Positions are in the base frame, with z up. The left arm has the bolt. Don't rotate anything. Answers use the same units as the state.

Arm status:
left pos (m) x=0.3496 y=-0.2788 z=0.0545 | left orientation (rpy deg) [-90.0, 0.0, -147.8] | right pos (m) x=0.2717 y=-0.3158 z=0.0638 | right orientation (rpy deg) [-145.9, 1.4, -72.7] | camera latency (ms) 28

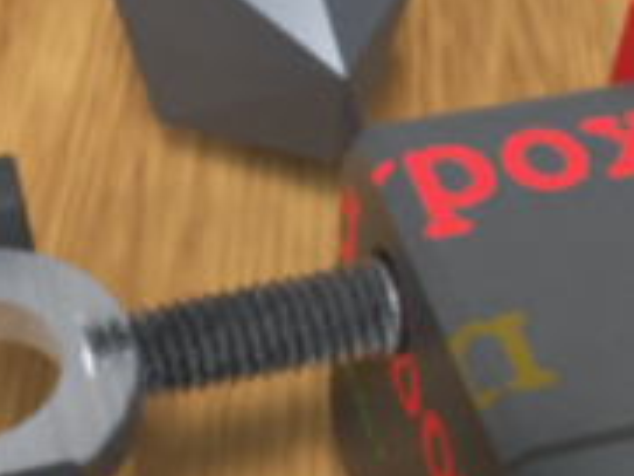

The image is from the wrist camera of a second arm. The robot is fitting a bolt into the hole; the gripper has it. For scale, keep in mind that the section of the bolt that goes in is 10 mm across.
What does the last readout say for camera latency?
28 ms
